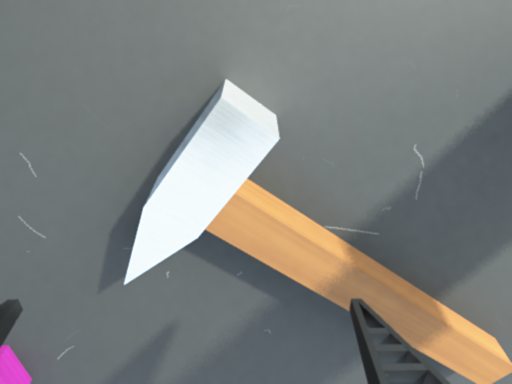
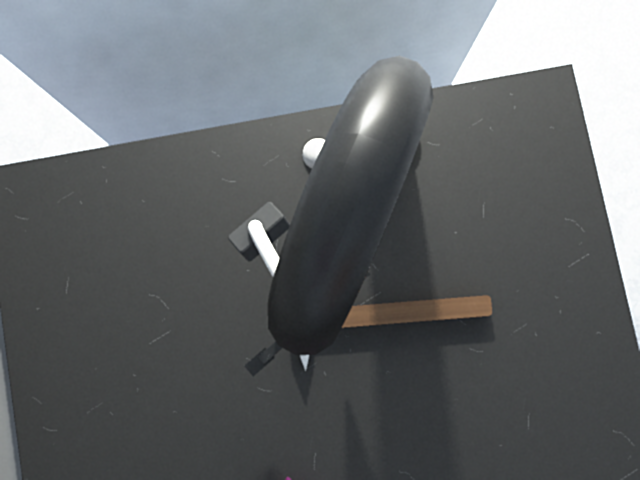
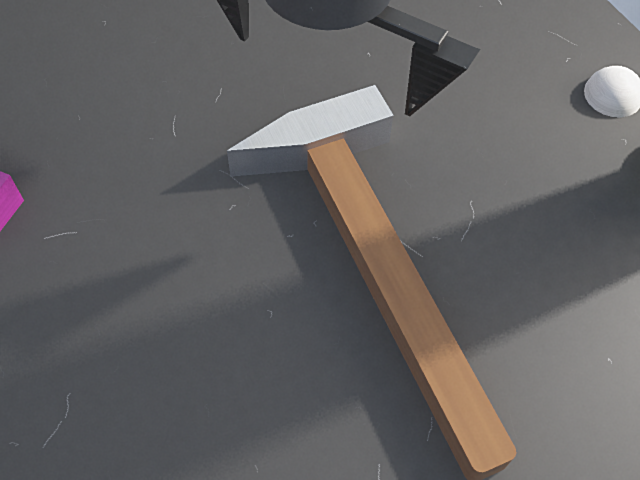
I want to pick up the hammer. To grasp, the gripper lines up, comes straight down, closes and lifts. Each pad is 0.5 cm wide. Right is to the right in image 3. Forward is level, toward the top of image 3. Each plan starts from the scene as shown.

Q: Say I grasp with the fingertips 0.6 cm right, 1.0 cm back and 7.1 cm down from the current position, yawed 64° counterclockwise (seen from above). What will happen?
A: It's held firmly, and lifts cleanly.

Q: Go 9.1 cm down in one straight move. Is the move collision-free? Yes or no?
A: No

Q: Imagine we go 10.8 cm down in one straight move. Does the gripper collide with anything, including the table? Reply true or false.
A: true
